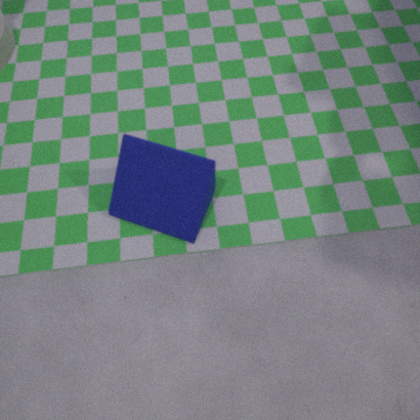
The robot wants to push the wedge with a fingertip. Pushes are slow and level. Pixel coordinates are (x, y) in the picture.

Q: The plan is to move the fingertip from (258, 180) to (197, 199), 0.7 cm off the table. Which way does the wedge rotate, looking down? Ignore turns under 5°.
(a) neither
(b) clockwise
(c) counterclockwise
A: b
